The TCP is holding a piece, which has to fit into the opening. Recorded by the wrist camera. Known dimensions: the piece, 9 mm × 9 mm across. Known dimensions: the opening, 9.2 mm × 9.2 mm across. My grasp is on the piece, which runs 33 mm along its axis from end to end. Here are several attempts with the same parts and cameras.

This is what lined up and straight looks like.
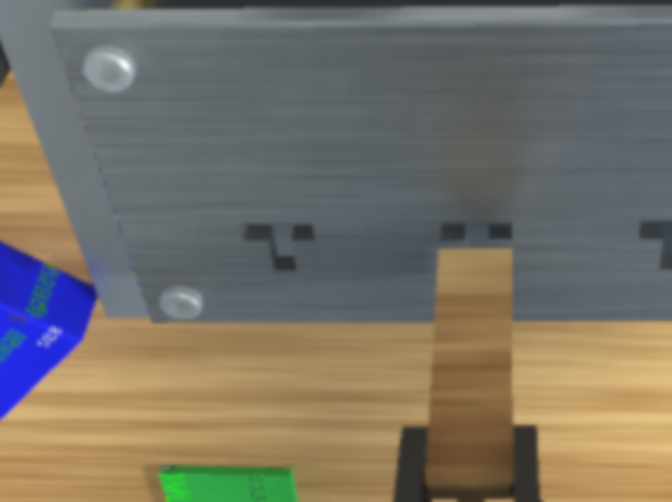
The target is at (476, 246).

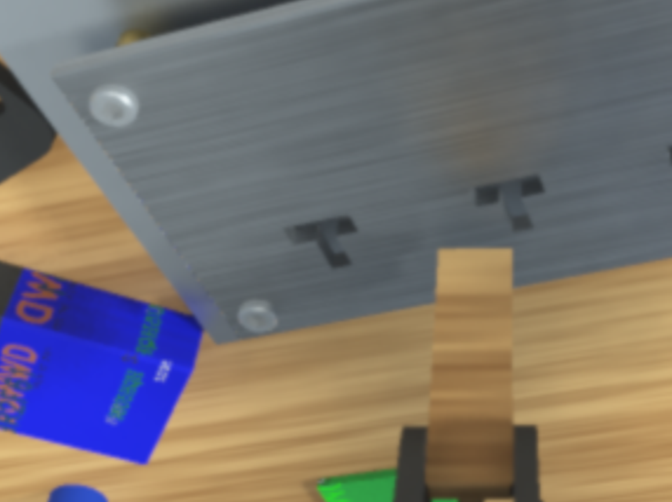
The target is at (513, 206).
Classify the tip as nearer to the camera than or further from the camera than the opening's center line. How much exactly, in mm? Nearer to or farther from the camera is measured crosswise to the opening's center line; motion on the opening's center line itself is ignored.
Further, 4.7 mm

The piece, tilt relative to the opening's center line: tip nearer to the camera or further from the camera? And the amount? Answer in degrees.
0°

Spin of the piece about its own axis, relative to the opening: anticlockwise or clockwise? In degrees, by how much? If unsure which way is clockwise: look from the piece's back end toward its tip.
Clockwise, 16°

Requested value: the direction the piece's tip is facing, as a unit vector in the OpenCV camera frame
[0.01, -0.67, 0.74]

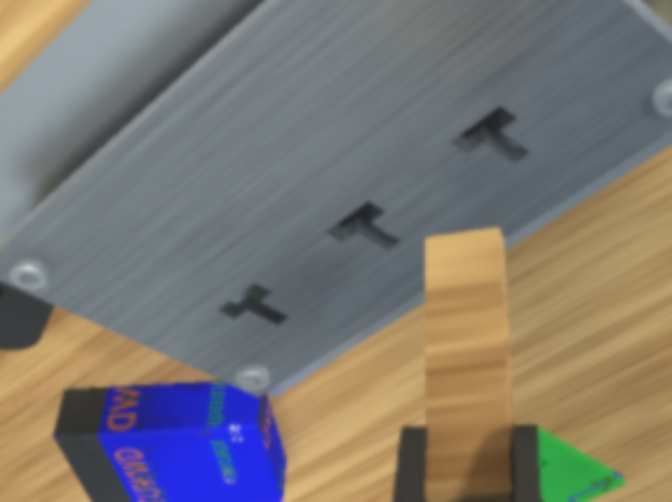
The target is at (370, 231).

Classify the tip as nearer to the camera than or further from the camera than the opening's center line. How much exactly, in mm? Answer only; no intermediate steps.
Nearer, 16.4 mm

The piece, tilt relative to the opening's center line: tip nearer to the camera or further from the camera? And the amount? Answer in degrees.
Nearer, 7°

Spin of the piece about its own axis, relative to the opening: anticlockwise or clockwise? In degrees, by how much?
Clockwise, 33°

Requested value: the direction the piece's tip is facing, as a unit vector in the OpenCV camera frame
[-0.04, -0.79, 0.62]

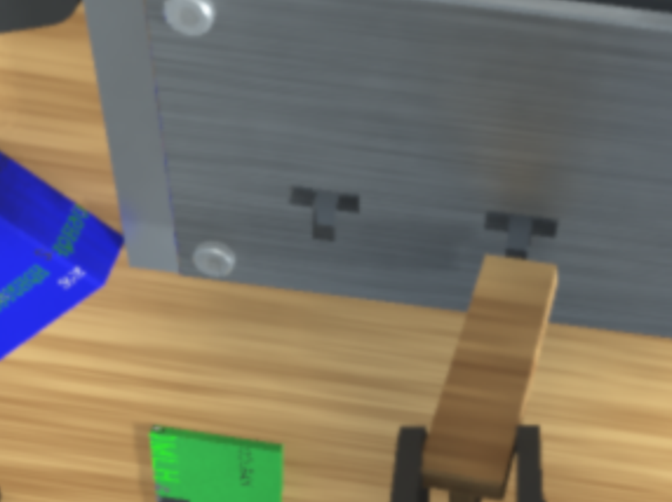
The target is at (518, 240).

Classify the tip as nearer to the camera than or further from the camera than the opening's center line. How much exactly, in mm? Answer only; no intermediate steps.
Further, 2.2 mm

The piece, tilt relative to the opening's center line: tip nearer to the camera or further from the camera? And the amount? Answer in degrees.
Further, 2°

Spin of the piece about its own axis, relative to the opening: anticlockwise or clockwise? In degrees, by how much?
Anticlockwise, 6°

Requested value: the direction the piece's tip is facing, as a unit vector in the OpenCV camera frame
[0.21, -0.60, 0.77]

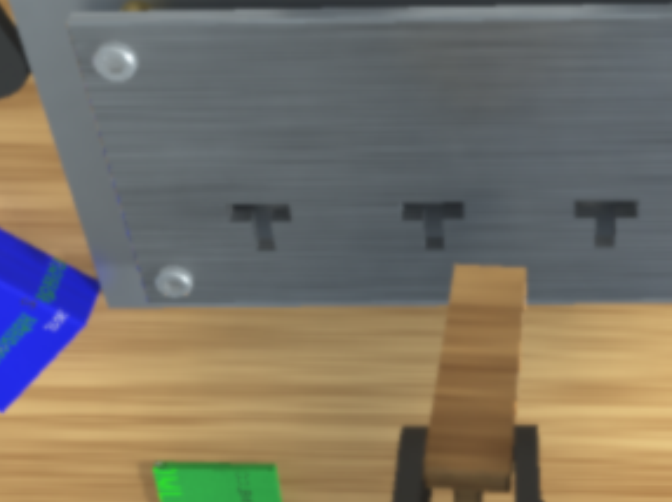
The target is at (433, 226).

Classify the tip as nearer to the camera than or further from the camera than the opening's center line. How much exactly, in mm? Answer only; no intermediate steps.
Nearer, 8.2 mm

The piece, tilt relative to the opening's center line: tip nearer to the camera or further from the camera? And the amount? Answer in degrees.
Further, 3°

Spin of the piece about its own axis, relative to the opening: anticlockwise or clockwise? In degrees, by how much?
Clockwise, 1°

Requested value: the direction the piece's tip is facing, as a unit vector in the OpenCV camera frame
[0.07, -0.55, 0.83]

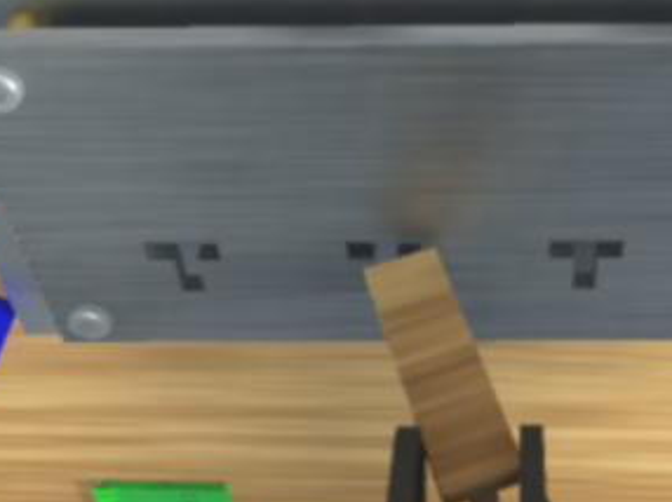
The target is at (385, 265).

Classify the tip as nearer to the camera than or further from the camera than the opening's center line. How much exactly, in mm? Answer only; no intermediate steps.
Nearer, 0.5 mm

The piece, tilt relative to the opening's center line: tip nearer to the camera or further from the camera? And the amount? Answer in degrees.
Further, 3°

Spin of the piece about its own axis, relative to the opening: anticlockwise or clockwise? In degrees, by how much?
Anticlockwise, 3°

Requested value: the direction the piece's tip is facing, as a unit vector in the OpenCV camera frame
[-0.33, -0.63, 0.71]

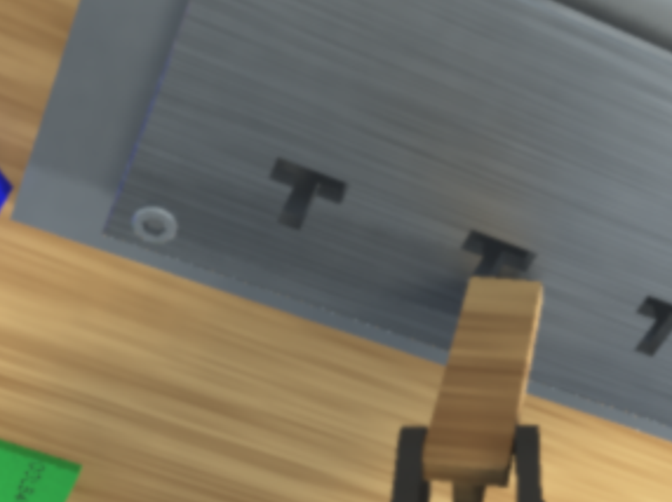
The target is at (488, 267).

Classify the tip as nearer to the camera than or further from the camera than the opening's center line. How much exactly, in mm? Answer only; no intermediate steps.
Further, 5.6 mm

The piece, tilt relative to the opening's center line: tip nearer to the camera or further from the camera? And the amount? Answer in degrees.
Further, 5°

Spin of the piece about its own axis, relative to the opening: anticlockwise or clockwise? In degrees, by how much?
Anticlockwise, 27°

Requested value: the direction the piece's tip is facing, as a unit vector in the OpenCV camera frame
[0.14, -0.47, 0.87]

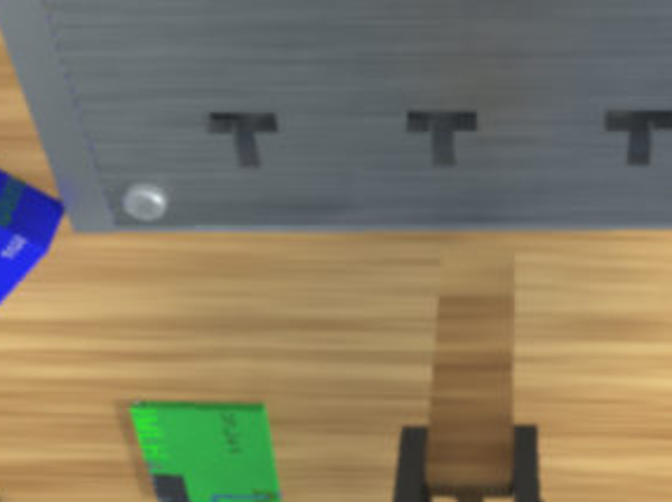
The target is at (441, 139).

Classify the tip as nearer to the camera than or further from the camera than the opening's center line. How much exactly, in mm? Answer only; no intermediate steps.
Further, 11.7 mm

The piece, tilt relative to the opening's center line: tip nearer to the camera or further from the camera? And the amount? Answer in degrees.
0°

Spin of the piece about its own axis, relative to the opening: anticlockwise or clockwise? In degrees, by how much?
0°

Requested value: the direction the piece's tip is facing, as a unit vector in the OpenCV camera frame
[0.02, -0.65, 0.76]
